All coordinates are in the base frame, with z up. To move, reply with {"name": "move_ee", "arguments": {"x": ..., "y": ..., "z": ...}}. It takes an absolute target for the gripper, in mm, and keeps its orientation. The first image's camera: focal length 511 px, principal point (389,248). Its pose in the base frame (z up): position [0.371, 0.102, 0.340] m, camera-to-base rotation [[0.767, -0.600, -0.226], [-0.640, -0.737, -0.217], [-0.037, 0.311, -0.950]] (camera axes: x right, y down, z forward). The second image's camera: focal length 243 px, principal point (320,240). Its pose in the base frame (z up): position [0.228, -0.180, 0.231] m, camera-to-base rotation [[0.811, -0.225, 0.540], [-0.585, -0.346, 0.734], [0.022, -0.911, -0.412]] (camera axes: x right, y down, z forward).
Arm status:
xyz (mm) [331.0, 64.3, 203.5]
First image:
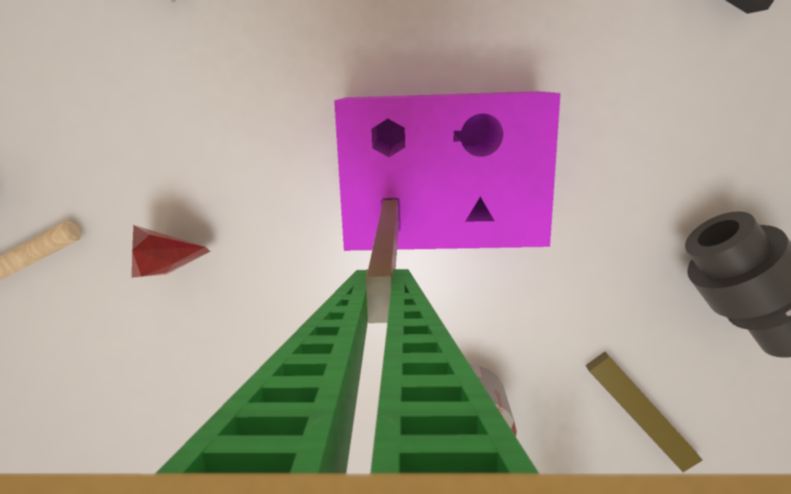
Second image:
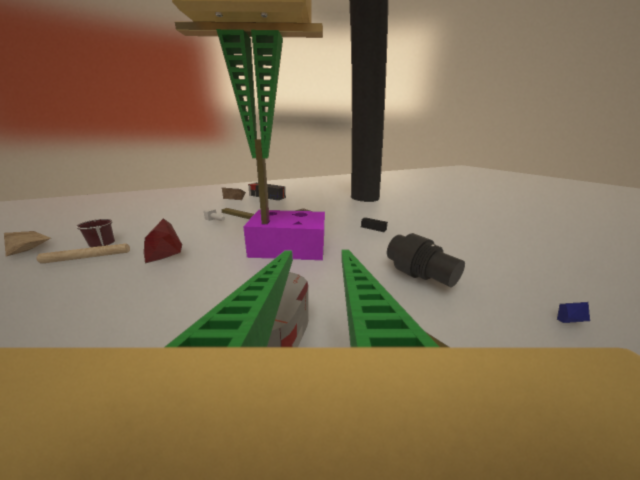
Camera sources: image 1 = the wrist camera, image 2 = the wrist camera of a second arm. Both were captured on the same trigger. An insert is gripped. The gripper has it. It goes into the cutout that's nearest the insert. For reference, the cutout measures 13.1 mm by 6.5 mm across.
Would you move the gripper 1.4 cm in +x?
{"name": "move_ee", "arguments": {"x": 345.0, "y": 64.3, "z": 203.5}}

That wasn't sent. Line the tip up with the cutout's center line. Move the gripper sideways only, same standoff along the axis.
{"name": "move_ee", "arguments": {"x": 331.0, "y": 64.3, "z": 203.5}}
